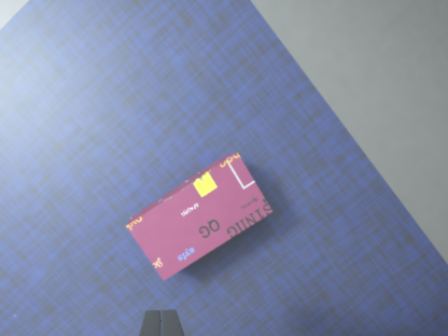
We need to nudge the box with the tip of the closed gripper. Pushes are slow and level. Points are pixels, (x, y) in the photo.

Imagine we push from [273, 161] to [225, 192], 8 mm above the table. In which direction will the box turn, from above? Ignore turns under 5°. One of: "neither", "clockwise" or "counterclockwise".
neither
